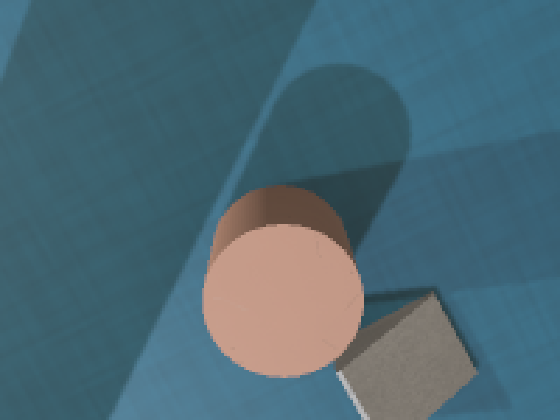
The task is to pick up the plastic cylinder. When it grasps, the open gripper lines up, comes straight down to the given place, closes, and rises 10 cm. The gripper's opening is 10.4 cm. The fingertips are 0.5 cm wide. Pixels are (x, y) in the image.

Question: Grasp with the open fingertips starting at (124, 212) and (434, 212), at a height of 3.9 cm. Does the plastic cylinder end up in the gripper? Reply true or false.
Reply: false
